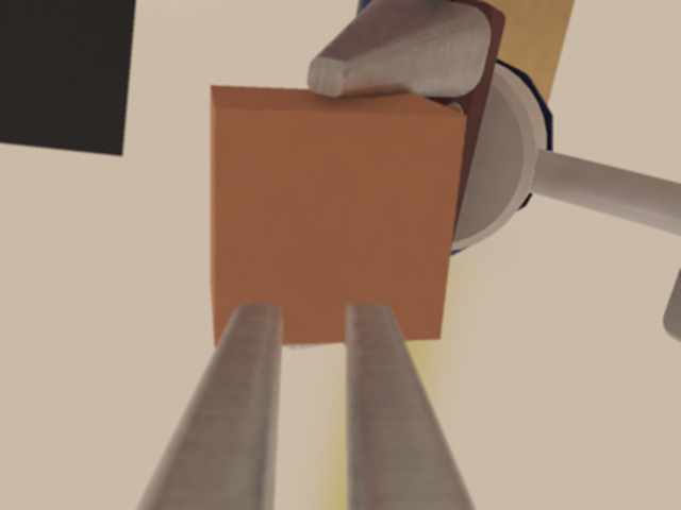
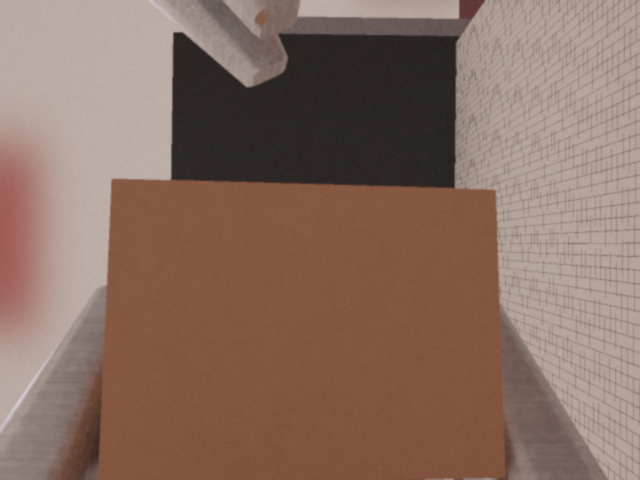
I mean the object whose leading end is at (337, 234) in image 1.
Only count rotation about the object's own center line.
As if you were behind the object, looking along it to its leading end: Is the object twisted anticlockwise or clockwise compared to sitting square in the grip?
clockwise
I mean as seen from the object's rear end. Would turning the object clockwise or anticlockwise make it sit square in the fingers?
anticlockwise
